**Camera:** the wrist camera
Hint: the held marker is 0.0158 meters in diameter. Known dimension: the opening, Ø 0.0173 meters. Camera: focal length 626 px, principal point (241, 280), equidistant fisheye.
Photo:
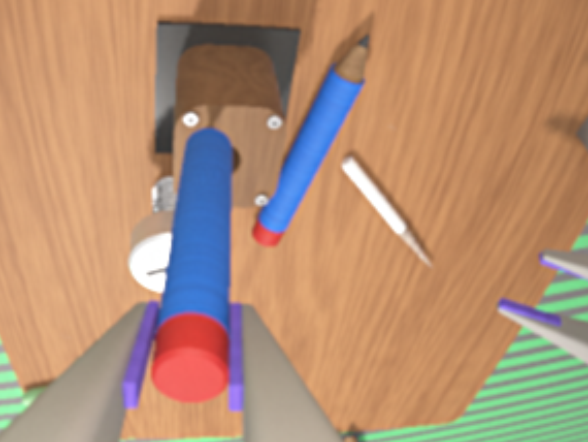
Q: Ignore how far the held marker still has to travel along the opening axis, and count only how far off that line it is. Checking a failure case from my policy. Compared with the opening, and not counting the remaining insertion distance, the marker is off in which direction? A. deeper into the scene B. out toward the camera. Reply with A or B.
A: B
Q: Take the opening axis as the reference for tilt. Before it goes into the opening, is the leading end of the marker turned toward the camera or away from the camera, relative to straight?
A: away
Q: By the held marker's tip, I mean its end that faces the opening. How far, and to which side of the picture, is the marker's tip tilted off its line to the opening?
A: 3° to the right
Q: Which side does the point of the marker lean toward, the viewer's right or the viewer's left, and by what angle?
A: The viewer's right, 3°
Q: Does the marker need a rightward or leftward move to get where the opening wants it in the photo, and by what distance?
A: Rightward, 1.8 mm
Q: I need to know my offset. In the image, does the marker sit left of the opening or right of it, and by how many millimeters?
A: Left of it, 1.8 mm
